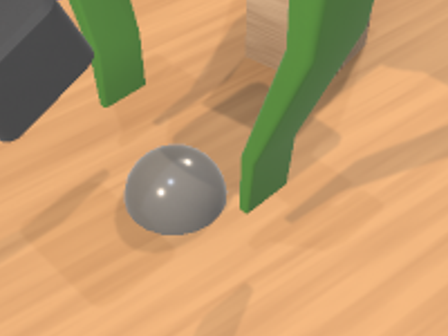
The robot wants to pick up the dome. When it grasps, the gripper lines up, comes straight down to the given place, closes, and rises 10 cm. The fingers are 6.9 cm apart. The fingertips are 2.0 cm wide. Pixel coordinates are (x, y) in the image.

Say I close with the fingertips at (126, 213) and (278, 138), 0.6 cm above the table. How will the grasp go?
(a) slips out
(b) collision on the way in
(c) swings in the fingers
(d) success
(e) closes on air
d
